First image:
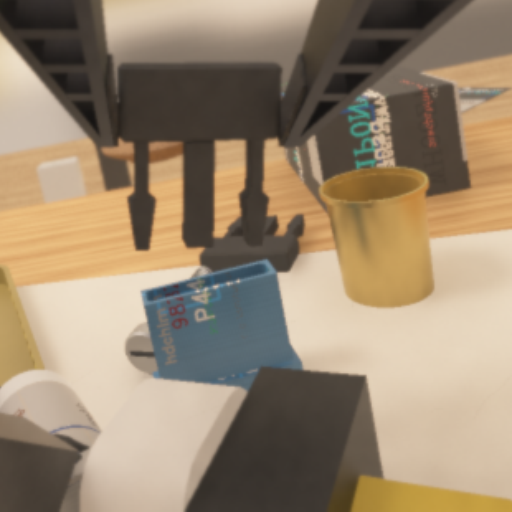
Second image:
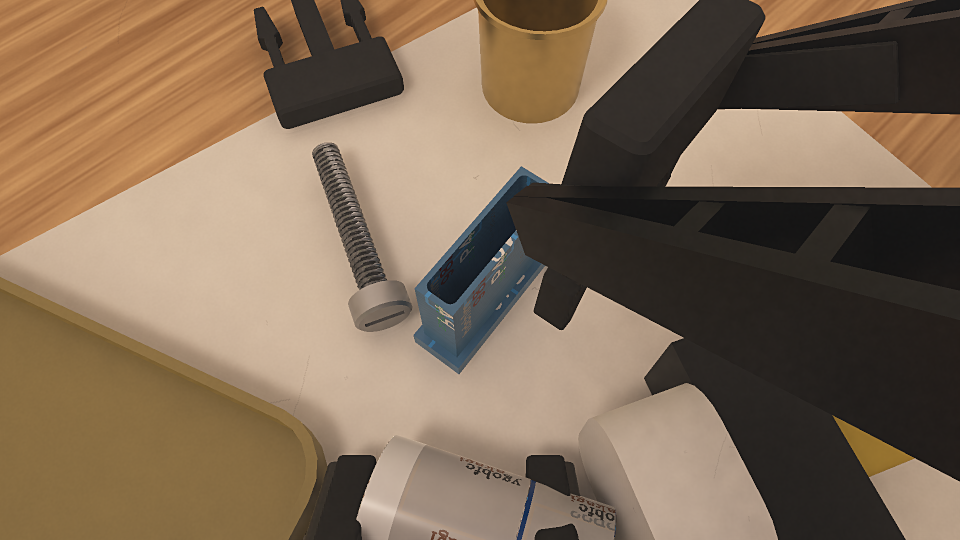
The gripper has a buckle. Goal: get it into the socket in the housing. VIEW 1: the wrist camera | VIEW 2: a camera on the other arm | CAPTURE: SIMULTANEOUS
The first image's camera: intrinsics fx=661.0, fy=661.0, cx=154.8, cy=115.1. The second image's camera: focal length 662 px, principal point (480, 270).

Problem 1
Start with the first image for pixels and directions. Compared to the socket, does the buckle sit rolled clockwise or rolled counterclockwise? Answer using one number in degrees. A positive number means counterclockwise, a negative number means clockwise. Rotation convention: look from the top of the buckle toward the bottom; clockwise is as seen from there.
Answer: 0

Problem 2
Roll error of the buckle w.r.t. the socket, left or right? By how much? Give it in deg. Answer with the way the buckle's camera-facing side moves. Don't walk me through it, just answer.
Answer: 0°

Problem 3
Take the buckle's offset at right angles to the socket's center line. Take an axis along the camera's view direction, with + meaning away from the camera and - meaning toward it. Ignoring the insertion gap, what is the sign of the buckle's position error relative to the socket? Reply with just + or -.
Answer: -

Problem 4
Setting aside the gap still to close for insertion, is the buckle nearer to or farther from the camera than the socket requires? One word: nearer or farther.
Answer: nearer

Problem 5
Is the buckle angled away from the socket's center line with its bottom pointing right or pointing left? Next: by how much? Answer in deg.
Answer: Left, 12°

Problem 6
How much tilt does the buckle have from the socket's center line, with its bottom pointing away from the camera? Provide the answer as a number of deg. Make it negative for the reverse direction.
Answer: -1

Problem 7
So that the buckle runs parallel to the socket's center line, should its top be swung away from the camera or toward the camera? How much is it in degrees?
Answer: Toward, 1°

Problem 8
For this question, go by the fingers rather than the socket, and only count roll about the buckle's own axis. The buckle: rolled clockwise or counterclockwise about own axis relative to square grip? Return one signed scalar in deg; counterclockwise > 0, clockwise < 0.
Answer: 6
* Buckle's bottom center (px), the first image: (197, 244)
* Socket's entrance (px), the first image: (207, 281)
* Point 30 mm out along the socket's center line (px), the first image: (187, 185)
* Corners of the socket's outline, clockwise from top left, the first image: (145, 291), (263, 262), (271, 272), (147, 302)
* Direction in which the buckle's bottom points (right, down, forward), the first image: [0.00, 0.99, 0.15]
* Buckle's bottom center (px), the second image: (592, 264)
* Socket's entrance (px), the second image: (488, 236)
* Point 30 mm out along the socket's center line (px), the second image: (490, 158)
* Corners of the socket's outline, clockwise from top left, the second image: (522, 172), (549, 189), (451, 307), (423, 287)
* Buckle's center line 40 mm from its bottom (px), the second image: (671, 90)
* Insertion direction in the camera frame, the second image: [0.00, 0.43, 0.90]
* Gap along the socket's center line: 22 mm
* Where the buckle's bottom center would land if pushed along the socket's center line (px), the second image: (577, 309)
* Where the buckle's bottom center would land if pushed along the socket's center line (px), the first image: (214, 324)

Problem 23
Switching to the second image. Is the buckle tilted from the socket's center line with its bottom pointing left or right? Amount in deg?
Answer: Left, 5°

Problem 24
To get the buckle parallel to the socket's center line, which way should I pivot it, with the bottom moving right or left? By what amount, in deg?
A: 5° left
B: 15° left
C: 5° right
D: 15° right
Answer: C

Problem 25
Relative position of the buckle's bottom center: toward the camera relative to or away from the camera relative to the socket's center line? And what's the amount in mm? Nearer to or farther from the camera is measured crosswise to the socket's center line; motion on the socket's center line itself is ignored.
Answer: Toward, 14 mm

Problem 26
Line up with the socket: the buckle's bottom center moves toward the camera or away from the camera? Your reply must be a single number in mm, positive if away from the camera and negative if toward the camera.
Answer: 14
